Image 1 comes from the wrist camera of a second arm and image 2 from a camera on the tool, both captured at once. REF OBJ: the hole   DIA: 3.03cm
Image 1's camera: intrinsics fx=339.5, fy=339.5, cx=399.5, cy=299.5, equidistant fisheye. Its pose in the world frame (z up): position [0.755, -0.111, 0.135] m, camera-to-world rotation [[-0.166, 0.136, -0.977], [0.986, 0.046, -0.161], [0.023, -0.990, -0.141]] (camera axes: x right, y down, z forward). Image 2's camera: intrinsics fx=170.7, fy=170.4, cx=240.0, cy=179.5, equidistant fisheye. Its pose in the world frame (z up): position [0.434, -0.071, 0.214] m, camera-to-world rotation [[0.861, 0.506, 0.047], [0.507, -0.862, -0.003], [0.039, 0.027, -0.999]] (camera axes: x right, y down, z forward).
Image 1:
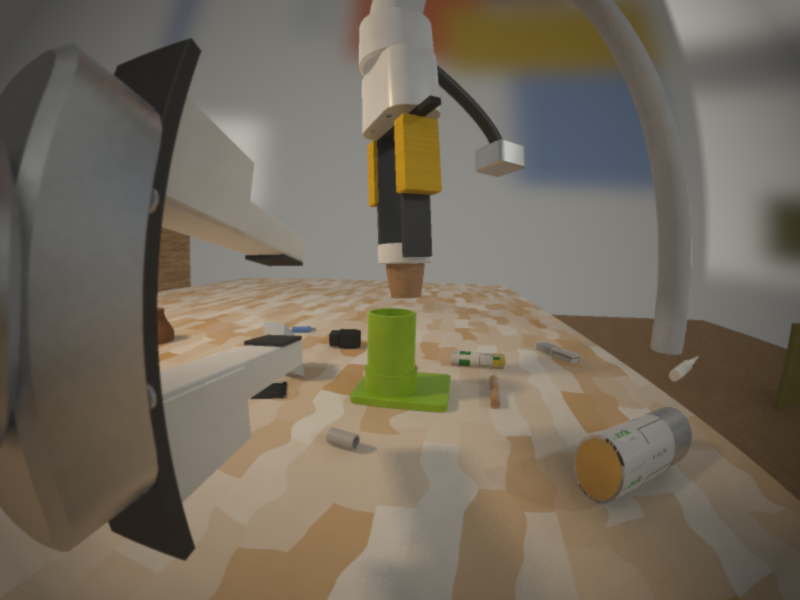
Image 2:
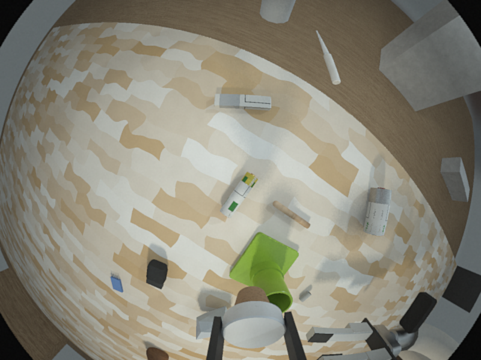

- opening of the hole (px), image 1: [392, 312]
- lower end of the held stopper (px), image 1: [406, 296]
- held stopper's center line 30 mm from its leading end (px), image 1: [404, 258]
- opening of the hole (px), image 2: [275, 304]
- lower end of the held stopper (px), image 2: [251, 296]
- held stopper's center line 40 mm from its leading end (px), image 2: [253, 333]
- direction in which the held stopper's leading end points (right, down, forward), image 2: [0.01, -0.07, 1.00]
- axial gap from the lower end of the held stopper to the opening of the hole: 7.0 mm
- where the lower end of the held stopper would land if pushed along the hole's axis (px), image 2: [250, 291]
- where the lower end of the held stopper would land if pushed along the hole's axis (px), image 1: [405, 305]
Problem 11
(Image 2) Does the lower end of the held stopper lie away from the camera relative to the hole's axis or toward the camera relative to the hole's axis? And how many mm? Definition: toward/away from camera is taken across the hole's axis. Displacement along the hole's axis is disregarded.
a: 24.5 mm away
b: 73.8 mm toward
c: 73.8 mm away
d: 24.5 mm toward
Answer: d
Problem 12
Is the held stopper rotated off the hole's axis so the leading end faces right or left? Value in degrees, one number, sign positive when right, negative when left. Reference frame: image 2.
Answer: 3
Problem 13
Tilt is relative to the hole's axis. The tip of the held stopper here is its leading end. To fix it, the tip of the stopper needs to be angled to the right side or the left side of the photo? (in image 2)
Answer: It needs to be angled to the left side.
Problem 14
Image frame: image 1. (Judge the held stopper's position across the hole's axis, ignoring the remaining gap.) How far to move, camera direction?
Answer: 28.8 mm toward the camera.
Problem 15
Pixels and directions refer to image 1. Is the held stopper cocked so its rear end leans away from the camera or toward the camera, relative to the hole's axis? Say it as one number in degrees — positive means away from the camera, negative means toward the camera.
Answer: 2
